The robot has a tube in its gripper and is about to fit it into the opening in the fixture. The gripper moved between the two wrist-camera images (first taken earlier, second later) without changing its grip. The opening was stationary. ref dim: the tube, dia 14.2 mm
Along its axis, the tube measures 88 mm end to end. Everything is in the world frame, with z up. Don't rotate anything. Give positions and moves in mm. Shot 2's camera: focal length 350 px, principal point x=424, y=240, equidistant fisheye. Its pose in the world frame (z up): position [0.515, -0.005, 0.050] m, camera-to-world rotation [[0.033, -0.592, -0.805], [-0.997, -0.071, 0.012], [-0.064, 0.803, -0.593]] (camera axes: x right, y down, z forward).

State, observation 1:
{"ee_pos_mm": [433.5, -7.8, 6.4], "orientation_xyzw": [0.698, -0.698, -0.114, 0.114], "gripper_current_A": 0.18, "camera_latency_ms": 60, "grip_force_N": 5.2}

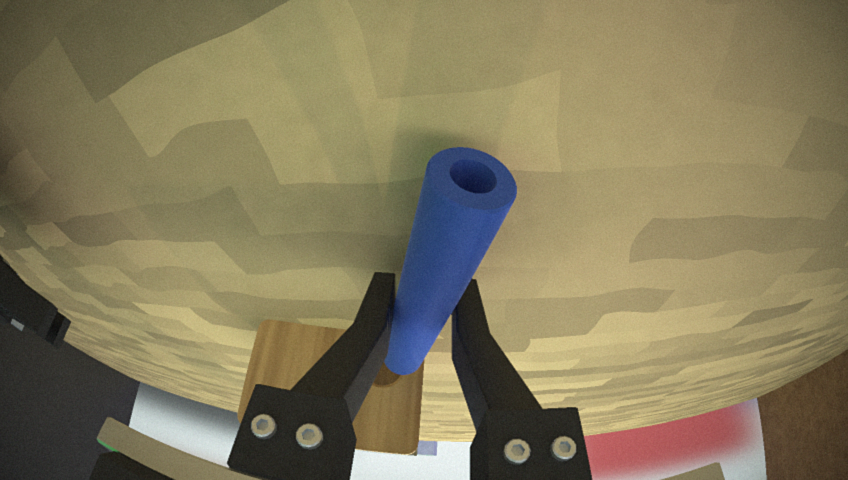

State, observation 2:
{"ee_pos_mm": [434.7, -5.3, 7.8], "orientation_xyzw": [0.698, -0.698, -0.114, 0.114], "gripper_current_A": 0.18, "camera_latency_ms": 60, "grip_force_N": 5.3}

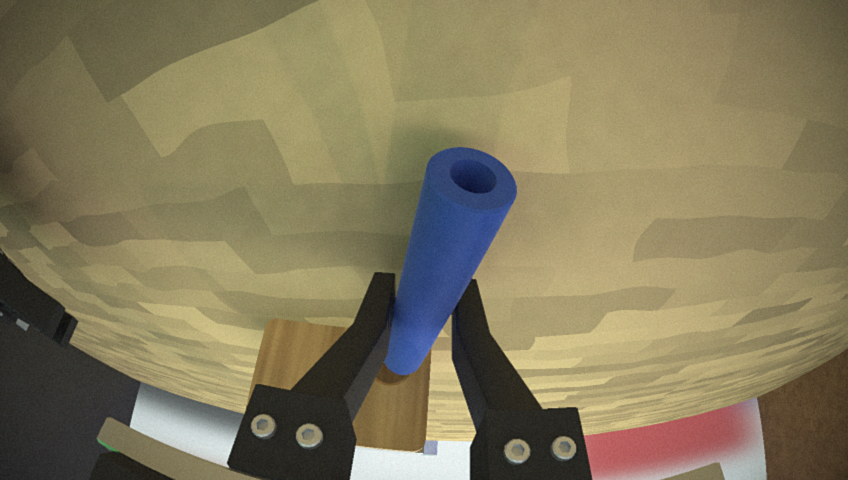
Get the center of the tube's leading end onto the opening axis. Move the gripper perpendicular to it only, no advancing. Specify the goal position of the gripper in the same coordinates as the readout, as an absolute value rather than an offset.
[434.7, -0.3, 8.7]

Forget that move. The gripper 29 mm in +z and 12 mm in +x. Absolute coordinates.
[446.7, -5.3, 36.8]

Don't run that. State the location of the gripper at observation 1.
[433.5, -7.8, 6.4]

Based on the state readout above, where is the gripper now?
[434.7, -5.3, 7.8]
